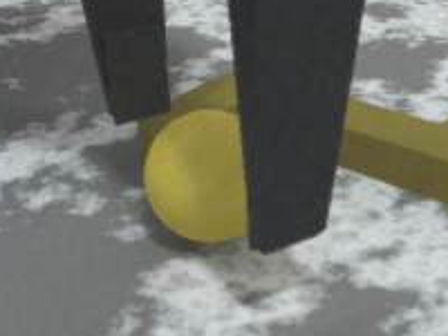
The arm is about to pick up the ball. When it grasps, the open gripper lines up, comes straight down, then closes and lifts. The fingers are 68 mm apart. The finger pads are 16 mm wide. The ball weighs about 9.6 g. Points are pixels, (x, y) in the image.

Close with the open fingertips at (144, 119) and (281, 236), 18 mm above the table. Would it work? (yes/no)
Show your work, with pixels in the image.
Way in: clear.
The fingers overlap it by 13 mm from their tips.
Width at the pads: 29 mm
Once gripped, the pads press on it about 10° from head-on.
Weight: about 9.6 g
Center of mass: (210, 176), 2 mm horizontally from the middle of where it's gripped
The pads can hold that.
Answer: yes
